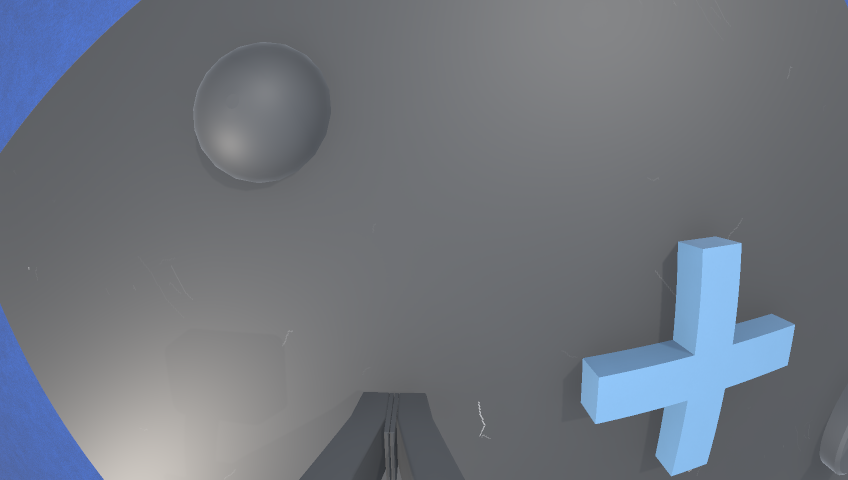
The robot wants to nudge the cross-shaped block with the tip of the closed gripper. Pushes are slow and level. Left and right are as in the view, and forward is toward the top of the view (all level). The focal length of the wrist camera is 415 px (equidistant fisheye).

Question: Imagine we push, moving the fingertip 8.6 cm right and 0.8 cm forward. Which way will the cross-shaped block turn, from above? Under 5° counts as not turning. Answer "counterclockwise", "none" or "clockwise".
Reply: none

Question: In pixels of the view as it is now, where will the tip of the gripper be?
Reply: (621, 386)
